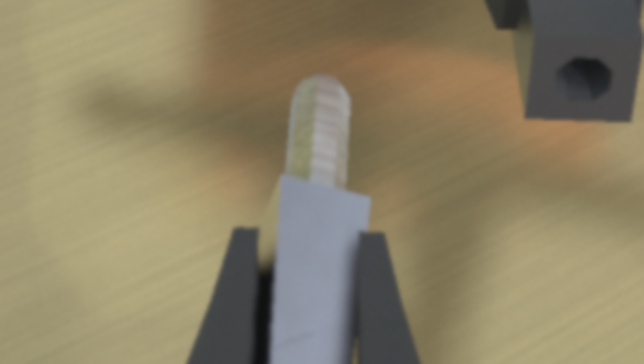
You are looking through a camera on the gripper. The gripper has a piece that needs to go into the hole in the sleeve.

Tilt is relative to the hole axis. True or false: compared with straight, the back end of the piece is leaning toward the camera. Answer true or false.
false

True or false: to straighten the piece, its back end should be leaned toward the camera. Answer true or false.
true

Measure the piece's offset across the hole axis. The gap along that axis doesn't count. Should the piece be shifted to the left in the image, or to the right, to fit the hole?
It should be shifted to the right.

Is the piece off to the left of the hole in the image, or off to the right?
It's off to the left.

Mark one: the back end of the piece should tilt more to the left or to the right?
right

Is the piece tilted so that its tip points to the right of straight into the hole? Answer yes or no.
yes

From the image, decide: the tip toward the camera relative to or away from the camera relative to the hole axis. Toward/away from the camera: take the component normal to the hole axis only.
toward

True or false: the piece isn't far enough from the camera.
True

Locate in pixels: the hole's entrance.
[583, 79]

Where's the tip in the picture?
[321, 91]

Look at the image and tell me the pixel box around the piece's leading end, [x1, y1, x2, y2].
[299, 74, 343, 107]

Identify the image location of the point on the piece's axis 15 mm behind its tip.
[313, 209]

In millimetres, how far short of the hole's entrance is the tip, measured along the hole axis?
2.5 mm

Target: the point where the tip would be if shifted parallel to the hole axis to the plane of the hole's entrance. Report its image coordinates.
[322, 74]

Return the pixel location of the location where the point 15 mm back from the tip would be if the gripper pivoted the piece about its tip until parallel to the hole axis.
[318, 206]
